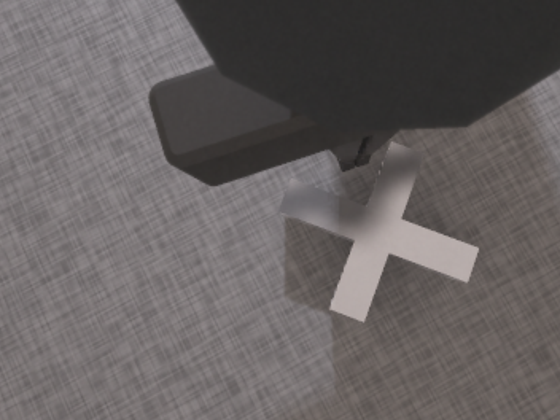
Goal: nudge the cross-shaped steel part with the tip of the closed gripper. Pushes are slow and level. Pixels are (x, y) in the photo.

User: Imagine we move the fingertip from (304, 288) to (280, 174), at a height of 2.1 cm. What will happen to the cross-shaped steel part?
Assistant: It slides, and turns clockwise by about 20° (seen from above).
